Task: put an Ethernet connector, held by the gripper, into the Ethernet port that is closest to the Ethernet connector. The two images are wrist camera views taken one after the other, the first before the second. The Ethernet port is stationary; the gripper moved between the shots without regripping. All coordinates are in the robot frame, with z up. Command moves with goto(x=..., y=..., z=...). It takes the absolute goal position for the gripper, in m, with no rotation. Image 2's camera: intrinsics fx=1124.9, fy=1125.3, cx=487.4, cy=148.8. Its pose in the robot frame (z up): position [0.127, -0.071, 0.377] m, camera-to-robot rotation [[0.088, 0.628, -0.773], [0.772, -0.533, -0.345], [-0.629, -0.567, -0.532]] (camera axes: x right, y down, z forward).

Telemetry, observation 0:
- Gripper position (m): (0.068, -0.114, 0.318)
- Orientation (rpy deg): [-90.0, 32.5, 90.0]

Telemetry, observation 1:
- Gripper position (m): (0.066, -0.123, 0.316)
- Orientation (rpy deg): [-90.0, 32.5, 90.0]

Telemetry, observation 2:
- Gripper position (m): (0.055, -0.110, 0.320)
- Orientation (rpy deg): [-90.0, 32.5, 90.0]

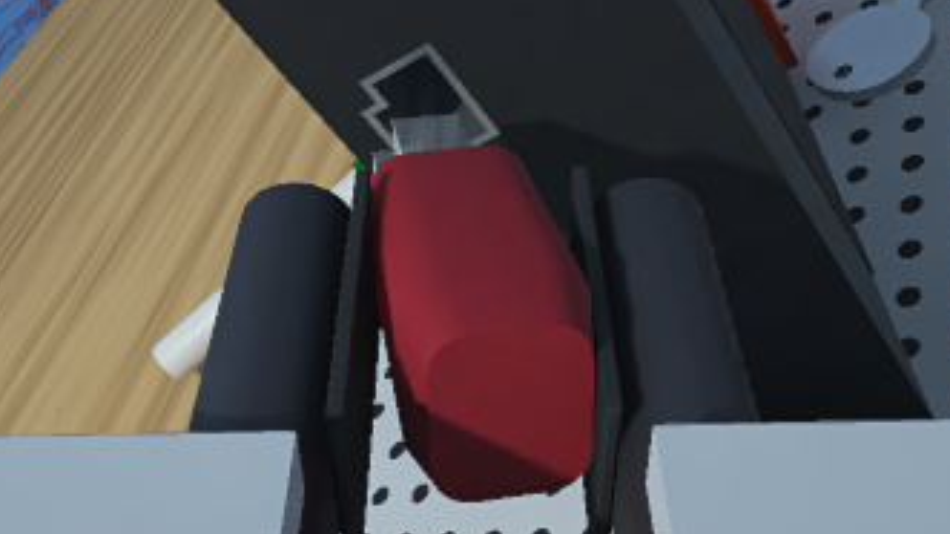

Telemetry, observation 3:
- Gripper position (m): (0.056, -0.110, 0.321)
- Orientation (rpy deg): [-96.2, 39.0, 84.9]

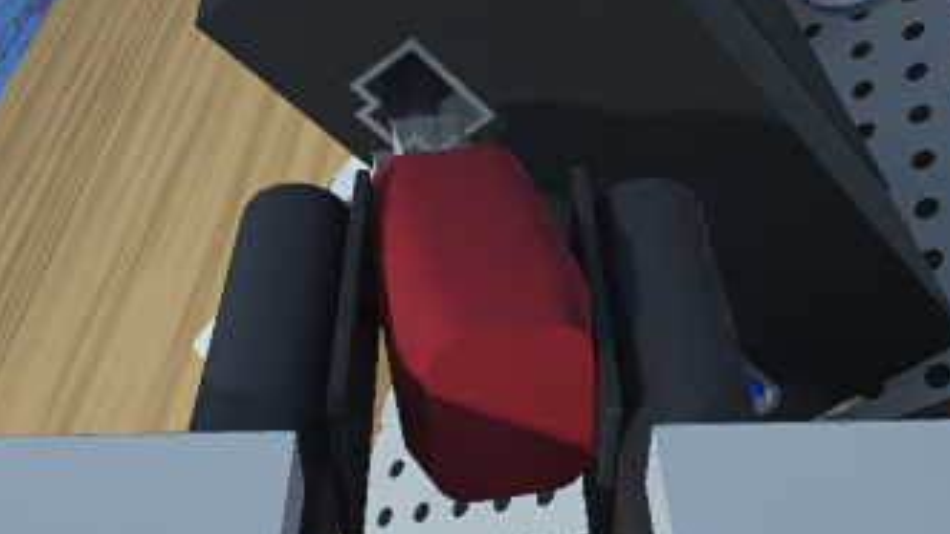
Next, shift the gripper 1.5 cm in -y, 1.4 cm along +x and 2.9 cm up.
goto(x=0.070, y=-0.125, z=0.350)

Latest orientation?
[-96.2, 39.0, 84.9]
